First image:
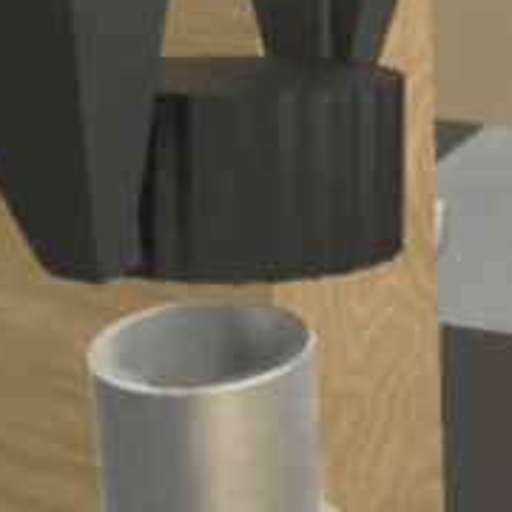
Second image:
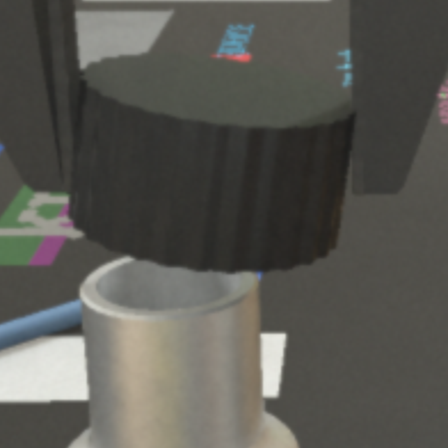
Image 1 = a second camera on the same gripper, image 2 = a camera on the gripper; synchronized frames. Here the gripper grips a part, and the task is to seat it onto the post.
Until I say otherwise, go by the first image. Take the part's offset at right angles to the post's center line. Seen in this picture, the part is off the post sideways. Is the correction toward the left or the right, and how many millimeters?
Toward the left, 3 mm
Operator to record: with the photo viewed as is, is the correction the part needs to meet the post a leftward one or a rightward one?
Leftward
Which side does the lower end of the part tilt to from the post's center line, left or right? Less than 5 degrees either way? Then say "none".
none
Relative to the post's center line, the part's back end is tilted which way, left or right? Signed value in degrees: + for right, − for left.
3.3
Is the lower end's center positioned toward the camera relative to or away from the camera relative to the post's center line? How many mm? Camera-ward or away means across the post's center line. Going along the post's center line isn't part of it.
2 mm away
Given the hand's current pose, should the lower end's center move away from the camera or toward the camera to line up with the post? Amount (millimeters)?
2 mm toward
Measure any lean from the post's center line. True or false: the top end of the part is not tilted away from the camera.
False
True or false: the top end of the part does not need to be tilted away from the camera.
True
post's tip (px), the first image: (201, 340)
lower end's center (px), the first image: (238, 245)
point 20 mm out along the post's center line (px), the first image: (179, 43)
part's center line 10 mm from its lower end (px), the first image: (237, 95)
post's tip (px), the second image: (170, 280)
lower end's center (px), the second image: (205, 222)
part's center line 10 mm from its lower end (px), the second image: (219, 104)
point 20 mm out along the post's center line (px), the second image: (156, 46)
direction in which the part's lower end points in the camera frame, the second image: [-0.16, 0.95, 0.27]
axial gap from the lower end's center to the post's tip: 6 mm
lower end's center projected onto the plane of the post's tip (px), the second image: (208, 286)
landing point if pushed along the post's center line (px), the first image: (243, 324)
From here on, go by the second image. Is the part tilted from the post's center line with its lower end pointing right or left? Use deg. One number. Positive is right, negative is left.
-9.0
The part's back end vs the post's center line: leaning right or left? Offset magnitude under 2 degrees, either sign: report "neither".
right
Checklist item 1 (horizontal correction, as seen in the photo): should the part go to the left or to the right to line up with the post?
Left
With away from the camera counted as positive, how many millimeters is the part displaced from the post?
-2 mm
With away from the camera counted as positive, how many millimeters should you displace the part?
2 mm
